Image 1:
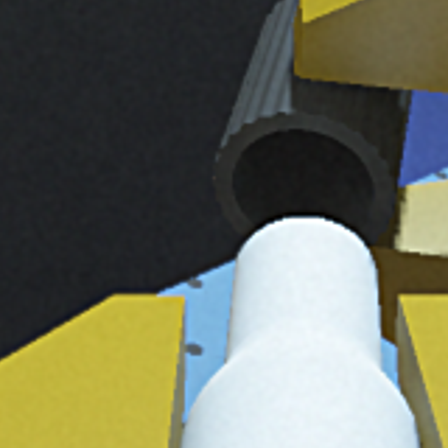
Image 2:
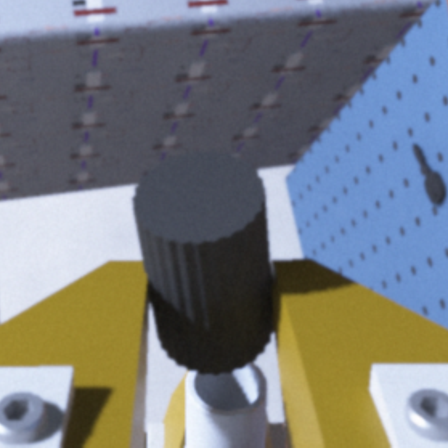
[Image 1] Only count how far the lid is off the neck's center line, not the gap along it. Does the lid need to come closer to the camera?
No.
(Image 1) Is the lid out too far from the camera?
No
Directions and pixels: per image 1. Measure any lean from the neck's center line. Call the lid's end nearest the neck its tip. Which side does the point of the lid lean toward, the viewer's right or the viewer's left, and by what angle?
The viewer's left, 8°
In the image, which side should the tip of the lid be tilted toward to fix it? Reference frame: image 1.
Right
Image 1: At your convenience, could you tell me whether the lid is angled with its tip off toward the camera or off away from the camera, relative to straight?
Away
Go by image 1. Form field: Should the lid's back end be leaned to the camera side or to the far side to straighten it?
The back end should be leaned 6° to the far side.
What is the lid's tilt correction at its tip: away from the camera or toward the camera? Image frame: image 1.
The tip needs 6° toward the camera.
